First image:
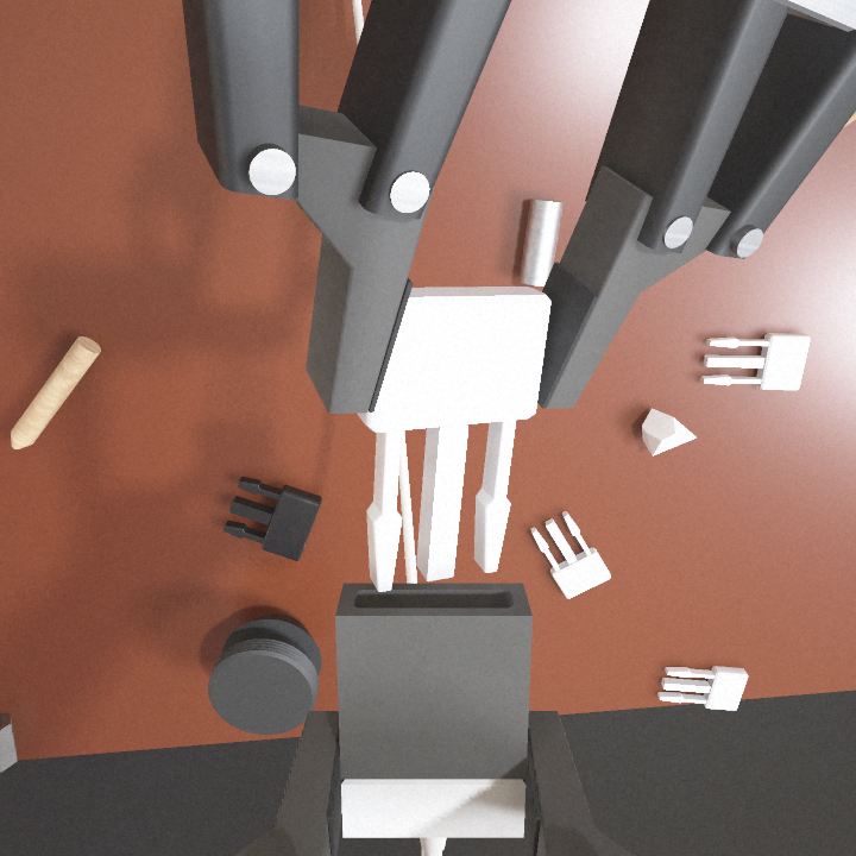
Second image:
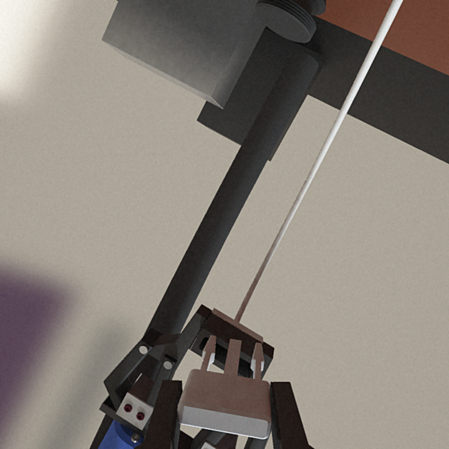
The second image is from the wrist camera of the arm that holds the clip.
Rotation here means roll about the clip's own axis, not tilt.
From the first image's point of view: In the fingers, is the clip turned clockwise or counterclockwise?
Clockwise
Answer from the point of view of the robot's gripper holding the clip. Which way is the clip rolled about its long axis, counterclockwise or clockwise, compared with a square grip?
Clockwise
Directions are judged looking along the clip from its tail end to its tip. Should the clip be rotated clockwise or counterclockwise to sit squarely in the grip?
Counterclockwise
